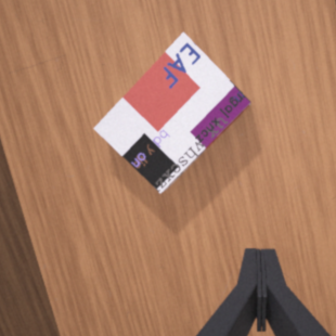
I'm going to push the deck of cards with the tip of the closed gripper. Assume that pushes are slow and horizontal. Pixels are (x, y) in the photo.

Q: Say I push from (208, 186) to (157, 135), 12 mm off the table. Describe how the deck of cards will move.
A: It slides, and turns clockwise by about 30° (seen from above).
